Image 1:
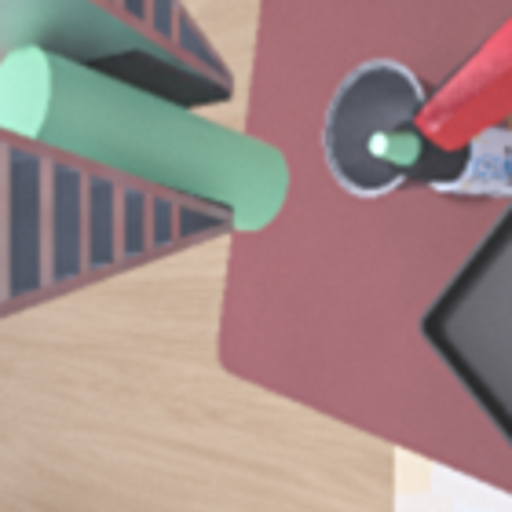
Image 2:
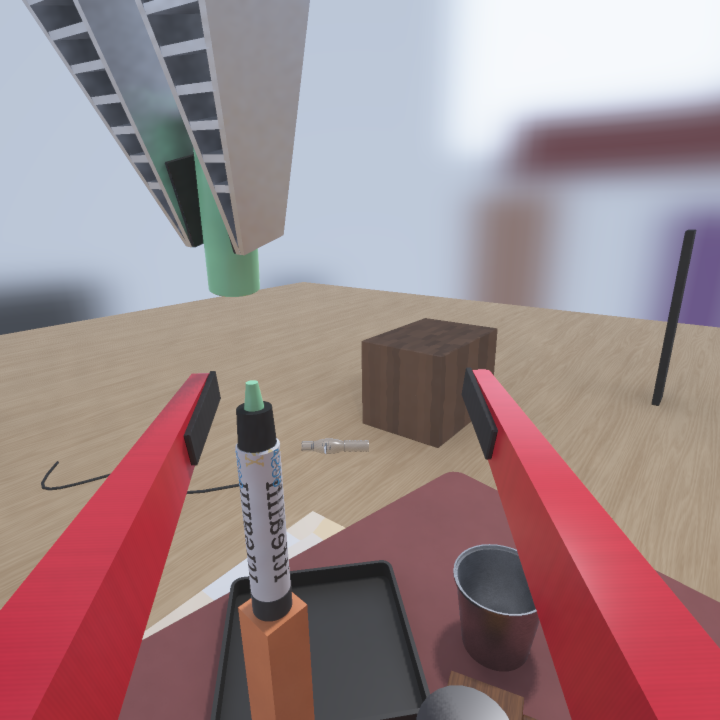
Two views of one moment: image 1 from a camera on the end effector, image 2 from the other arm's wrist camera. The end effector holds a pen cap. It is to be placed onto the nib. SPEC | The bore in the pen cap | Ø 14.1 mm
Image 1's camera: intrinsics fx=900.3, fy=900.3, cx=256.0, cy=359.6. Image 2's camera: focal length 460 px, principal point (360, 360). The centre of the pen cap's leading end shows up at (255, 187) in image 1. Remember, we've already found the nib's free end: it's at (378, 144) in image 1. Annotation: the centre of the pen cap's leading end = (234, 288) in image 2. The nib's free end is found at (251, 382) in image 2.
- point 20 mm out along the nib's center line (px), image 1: (307, 133)
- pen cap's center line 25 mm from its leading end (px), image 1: (152, 150)
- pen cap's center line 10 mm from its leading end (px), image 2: (232, 258)
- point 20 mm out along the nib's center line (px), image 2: (246, 322)
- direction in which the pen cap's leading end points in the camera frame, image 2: [-0.05, 0.88, 0.47]
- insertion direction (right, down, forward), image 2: [0.01, 0.95, 0.31]
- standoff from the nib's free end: 29.2 mm
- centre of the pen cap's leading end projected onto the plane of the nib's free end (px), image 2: (243, 372)
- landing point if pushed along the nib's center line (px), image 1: (361, 197)
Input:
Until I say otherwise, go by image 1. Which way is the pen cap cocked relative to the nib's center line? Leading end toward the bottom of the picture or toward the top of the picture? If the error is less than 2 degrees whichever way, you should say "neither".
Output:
down
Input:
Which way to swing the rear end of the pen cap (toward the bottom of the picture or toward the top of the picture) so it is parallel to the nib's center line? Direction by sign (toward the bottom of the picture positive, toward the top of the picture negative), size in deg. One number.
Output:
+10
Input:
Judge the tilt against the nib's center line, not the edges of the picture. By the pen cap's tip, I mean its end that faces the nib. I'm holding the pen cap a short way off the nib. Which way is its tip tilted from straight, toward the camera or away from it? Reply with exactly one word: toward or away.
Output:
away
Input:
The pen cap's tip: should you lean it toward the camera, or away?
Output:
toward
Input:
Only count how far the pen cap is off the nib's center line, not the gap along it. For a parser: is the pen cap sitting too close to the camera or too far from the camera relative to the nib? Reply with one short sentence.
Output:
It is too far from the camera.
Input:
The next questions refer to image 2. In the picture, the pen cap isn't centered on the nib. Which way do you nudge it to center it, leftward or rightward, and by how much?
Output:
Rightward, 2.5 mm
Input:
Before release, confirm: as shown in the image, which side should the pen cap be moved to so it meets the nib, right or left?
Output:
Right
